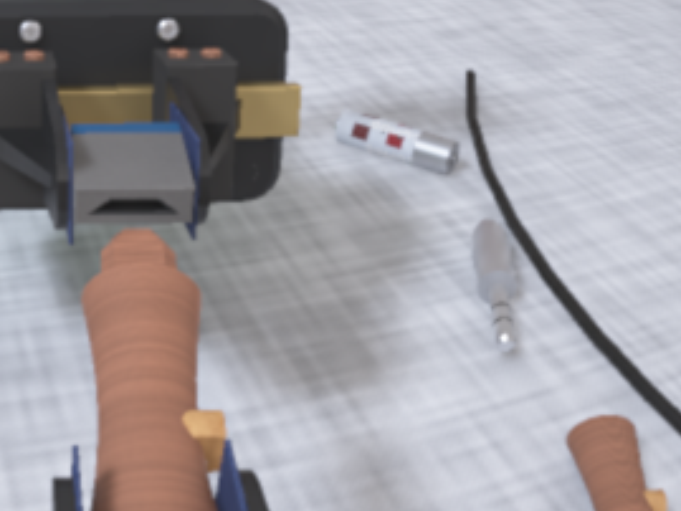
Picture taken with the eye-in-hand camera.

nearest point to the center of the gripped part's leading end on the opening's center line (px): (137, 230)
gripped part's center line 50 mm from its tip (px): (148, 429)
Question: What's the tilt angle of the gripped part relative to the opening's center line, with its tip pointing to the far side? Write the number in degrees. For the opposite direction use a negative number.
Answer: 0.5
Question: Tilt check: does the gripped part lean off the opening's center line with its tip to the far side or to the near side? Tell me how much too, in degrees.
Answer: far side, 0.5°
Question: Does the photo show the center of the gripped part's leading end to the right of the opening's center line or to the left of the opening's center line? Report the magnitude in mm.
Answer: 0.0 mm
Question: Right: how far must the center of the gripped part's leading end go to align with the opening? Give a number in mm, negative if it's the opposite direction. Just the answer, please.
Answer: 0.0
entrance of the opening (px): (134, 206)
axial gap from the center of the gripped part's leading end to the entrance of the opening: 7.9 mm
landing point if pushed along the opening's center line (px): (134, 207)
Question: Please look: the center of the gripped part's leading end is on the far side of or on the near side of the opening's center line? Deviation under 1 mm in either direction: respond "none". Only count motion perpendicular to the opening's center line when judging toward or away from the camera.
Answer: none
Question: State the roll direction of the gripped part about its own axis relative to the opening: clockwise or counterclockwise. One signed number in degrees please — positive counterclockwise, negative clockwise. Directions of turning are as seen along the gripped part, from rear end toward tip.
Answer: -0.9
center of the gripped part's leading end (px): (137, 231)
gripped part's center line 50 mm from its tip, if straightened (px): (165, 429)
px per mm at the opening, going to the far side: 4.4
